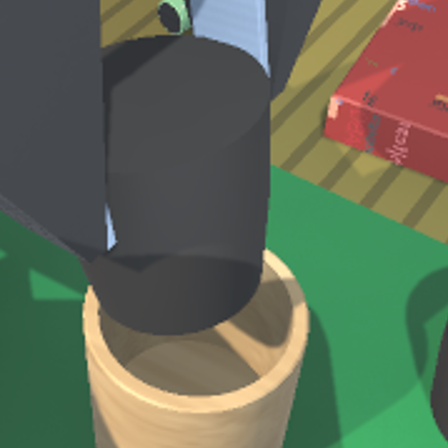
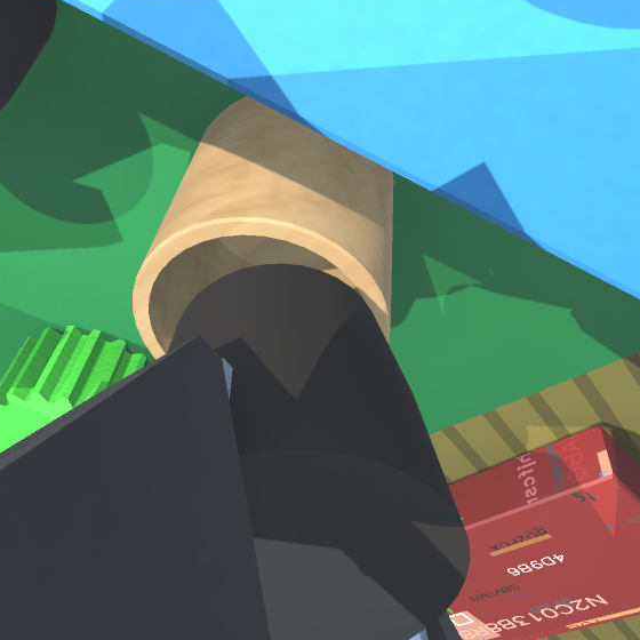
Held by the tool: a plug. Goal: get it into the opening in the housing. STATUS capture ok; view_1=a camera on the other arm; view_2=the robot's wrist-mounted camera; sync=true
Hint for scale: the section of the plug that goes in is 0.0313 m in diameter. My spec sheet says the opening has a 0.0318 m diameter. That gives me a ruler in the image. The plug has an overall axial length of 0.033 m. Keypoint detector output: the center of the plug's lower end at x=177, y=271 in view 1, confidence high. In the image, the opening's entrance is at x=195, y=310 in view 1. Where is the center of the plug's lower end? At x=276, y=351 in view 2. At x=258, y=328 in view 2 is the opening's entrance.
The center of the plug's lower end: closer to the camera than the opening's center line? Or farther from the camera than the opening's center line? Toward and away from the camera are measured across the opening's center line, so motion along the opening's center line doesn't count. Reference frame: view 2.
closer
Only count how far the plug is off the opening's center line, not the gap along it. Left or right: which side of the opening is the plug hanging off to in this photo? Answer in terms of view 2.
right
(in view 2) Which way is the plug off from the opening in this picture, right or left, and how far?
Right, 3.1 mm
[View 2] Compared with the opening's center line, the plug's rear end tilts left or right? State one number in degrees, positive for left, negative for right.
-9
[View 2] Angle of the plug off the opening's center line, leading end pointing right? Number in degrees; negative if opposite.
-9
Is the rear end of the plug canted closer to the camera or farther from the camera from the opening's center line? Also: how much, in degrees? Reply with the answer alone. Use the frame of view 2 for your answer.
closer, 7°
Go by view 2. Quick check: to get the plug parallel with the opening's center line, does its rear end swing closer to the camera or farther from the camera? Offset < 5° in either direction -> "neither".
farther
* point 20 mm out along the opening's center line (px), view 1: x=200, y=230
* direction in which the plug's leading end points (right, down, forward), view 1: [0.15, 0.75, 0.64]
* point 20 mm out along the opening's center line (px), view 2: x=231, y=440
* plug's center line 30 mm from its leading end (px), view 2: x=287, y=547
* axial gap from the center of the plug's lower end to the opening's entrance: 6.6 mm
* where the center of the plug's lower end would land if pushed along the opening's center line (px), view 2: x=283, y=318
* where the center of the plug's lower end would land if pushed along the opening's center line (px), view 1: x=176, y=295
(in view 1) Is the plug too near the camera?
No
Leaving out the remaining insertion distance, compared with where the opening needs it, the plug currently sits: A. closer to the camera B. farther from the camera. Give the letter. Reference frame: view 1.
B
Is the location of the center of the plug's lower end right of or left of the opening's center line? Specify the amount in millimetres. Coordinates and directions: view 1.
left, 3.3 mm
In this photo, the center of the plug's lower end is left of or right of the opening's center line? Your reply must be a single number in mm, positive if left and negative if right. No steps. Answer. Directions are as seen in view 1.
3.3
